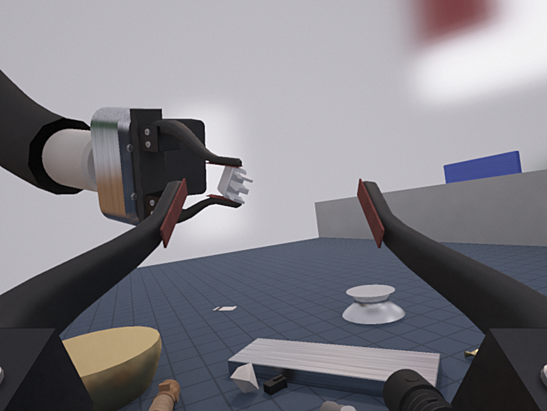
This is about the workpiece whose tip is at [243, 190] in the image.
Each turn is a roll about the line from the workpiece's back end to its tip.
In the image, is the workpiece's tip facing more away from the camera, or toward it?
toward
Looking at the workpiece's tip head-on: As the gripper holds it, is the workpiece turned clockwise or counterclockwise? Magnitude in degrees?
clockwise, 21°
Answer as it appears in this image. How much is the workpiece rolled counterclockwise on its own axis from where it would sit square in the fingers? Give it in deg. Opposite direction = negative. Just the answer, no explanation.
-21
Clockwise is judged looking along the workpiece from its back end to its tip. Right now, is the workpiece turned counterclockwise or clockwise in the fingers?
counterclockwise
